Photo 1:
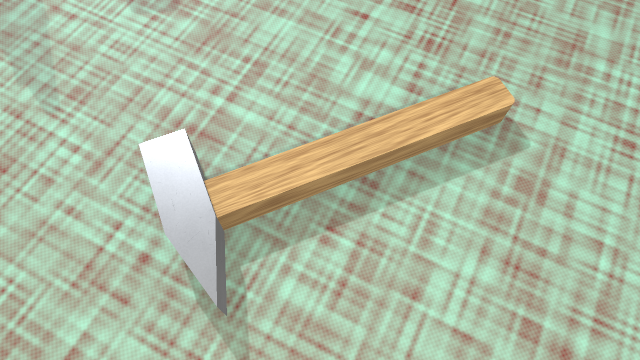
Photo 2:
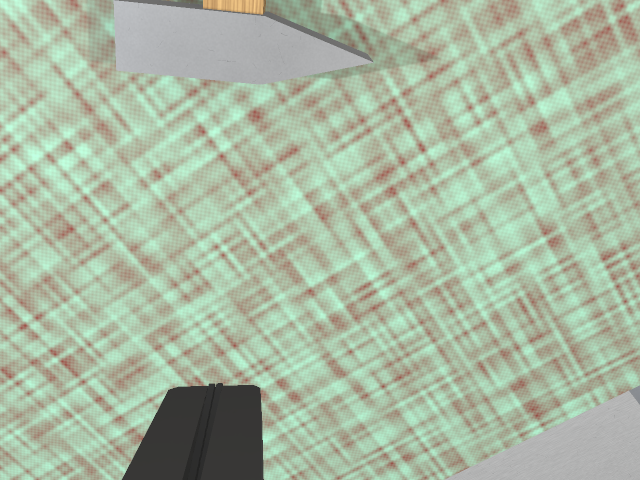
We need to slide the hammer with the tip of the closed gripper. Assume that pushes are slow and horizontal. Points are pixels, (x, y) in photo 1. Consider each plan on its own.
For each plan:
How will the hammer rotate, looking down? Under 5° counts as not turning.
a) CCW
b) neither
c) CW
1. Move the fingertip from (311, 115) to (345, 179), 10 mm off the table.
c
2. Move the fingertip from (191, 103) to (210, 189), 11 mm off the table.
b
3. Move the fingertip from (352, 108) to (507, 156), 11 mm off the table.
c
